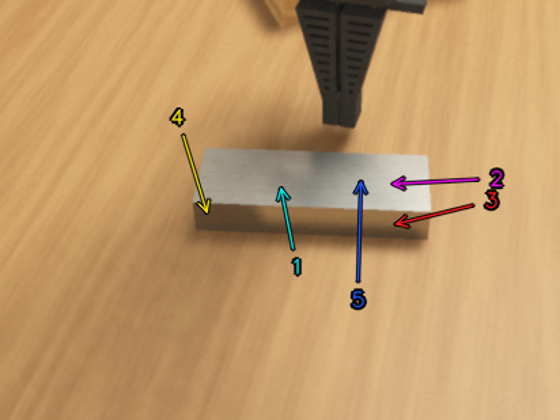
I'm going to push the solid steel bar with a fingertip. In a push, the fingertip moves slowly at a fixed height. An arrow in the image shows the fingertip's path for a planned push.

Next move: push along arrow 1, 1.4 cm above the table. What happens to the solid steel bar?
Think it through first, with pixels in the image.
The push goes from (293, 249) to (281, 188).
In the image, it goes mostly up.
The center of mass is at (313, 192). Projected to the push's height, it's at (313, 186).
The push's line passes left of the center of mass.
Pushing up, left of the center of mass, turns it clockwise.
Answer: It slides, and turns clockwise by about 25° (seen from above).
